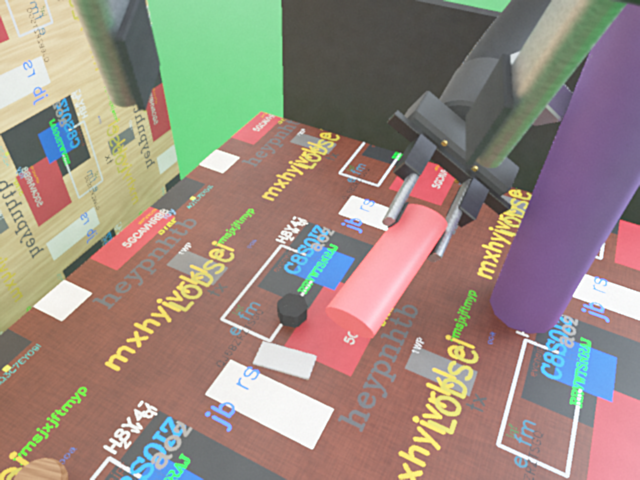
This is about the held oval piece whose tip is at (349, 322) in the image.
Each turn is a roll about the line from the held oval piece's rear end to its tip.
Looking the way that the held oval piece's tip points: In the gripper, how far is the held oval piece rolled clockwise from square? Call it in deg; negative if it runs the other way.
31.2

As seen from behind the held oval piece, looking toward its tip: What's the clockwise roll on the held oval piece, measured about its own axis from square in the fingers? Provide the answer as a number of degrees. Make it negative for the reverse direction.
31.2

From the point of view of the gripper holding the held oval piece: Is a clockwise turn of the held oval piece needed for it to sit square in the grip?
No
